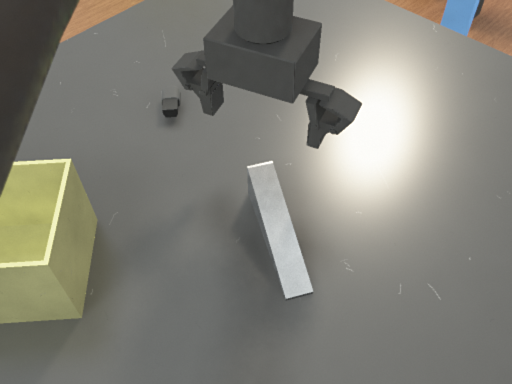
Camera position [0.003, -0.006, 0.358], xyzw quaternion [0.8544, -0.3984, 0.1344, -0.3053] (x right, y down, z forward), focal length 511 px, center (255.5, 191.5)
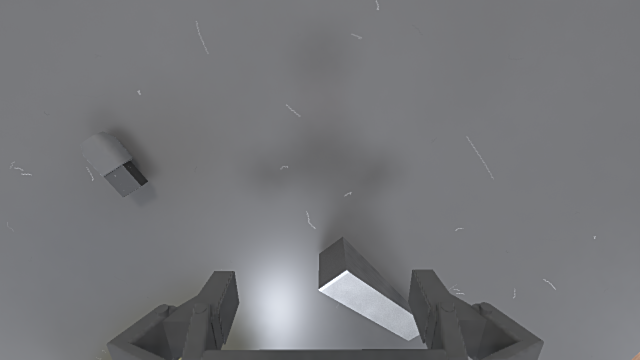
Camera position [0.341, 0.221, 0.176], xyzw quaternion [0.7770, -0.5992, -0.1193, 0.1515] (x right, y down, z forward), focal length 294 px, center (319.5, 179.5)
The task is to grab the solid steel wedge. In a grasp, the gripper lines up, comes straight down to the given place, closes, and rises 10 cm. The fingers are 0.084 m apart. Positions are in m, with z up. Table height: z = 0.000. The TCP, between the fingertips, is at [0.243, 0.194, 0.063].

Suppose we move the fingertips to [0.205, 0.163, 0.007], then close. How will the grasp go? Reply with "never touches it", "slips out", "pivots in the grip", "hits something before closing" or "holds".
holds

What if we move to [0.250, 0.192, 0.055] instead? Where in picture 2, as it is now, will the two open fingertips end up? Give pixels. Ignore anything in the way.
[247, 265] and [413, 264]

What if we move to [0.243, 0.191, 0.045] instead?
[251, 263] and [405, 262]

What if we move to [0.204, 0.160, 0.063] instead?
[287, 354] and [441, 353]

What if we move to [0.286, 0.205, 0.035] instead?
[242, 180] and [404, 179]
